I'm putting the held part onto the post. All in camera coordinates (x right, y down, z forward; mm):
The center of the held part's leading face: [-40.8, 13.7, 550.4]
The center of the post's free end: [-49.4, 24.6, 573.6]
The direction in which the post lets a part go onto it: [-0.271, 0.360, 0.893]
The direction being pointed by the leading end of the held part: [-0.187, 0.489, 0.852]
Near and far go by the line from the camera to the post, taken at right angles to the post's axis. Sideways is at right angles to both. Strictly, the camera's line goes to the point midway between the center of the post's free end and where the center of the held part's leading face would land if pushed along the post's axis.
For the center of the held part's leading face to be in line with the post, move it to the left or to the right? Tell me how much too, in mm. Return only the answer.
0.6 mm left
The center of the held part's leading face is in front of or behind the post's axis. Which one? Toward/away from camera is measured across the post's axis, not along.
behind
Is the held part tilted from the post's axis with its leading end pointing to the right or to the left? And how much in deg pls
8° right
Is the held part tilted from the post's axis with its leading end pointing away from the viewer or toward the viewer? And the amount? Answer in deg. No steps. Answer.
5° toward
